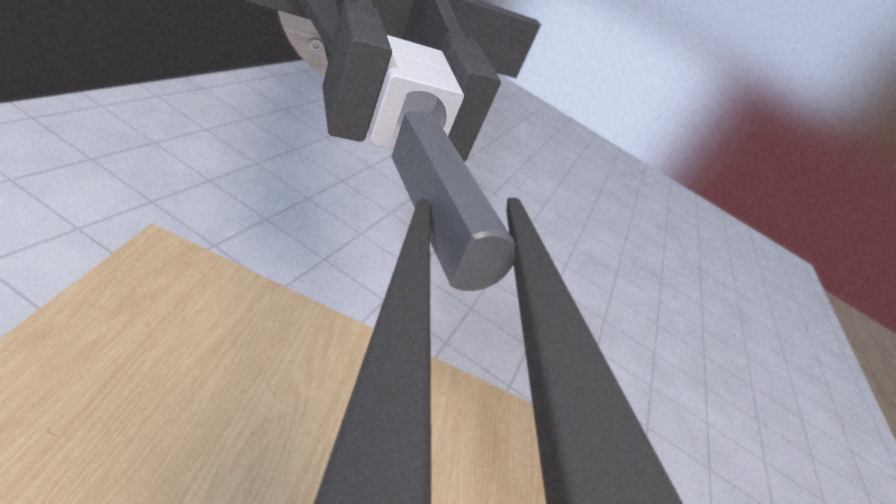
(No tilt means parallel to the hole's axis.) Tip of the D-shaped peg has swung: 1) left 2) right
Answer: 1
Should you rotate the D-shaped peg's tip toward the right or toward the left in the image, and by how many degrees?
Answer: Toward the right, 5.7°
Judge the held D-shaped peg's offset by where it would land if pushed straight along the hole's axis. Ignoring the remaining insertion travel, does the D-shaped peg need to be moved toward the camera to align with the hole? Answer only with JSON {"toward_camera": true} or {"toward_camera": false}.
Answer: {"toward_camera": false}
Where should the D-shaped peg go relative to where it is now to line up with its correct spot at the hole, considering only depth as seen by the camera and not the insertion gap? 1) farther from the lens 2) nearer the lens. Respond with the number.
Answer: 1
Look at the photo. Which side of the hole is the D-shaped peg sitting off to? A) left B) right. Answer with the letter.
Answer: A
